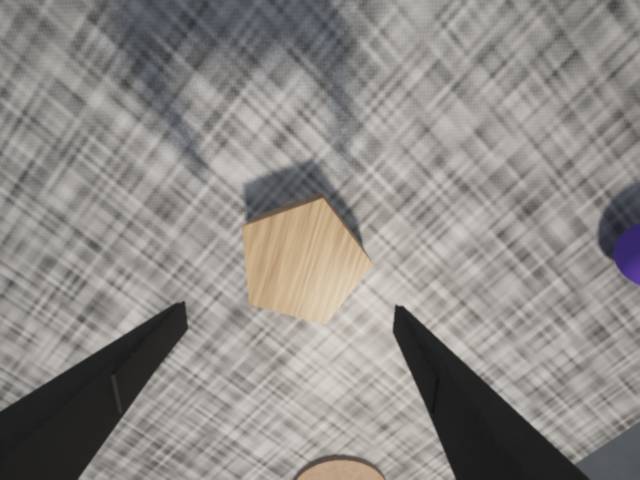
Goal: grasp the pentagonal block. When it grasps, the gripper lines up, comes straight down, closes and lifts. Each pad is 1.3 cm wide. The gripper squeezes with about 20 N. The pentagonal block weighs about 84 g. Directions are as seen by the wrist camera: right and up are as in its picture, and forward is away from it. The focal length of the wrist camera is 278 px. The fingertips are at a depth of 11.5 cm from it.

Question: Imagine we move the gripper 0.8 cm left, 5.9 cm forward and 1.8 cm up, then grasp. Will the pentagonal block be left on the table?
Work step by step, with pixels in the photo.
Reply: Open fingertips: (219, 260) and (355, 262)
Their height above the table: 2.3 cm
Way in: a finger hits the pentagonal block at (360, 258).
Answer: Yes.

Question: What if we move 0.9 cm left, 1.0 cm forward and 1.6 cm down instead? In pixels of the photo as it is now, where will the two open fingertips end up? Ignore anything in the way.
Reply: (178, 343) and (368, 346)

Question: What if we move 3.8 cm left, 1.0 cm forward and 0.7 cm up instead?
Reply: (112, 292) and (303, 295)

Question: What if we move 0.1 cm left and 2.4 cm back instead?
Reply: (149, 335) and (410, 338)

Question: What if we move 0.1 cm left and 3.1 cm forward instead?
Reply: (212, 299) and (375, 301)

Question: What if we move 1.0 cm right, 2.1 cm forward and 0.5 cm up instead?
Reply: (228, 294) and (402, 296)

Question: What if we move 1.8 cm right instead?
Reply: (232, 315) and (438, 318)

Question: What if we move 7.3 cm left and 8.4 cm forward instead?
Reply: (140, 283) and (260, 285)

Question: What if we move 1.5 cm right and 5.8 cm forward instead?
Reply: (256, 289) and (393, 292)
